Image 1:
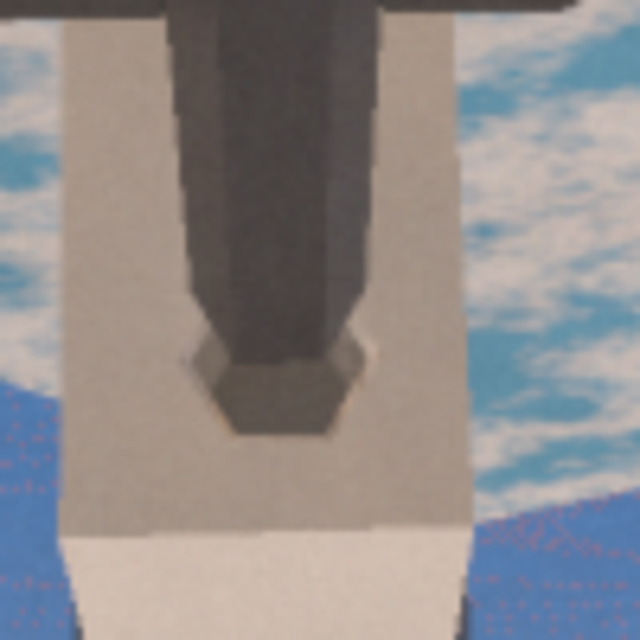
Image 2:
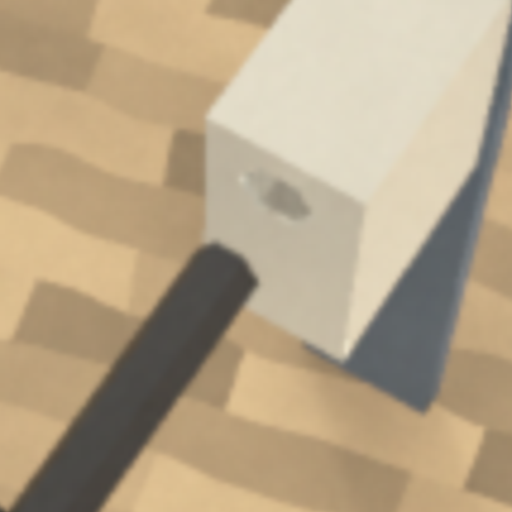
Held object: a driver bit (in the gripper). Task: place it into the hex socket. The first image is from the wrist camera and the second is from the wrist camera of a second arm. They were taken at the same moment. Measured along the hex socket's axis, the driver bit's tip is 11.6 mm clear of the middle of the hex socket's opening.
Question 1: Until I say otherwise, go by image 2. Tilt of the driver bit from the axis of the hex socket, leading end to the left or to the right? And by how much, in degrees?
0 degrees
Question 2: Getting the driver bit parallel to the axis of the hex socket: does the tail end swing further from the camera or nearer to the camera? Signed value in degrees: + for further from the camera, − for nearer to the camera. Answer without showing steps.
0
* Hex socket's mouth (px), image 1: [279, 357]
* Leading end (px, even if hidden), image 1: [278, 294]
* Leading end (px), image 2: [230, 262]
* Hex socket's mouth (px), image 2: [276, 198]
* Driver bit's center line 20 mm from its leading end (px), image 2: [148, 378]
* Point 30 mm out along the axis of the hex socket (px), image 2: [155, 369]
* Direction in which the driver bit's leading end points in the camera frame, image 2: [0.53, -0.78, 0.34]
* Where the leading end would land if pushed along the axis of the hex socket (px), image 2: [276, 198]
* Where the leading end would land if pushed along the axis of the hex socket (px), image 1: [279, 357]
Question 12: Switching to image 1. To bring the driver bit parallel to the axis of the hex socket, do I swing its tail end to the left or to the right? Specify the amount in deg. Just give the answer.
0 degrees
